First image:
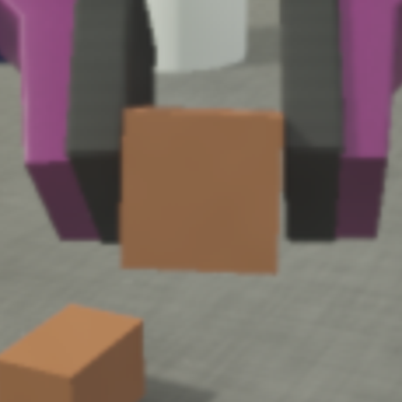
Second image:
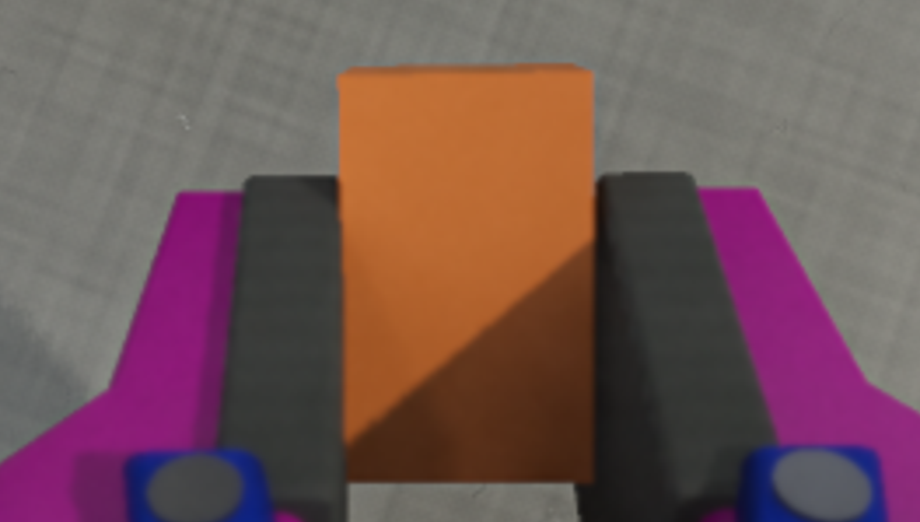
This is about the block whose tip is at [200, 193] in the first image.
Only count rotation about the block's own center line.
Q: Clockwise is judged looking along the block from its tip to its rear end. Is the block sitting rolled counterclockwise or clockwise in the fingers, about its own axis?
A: clockwise
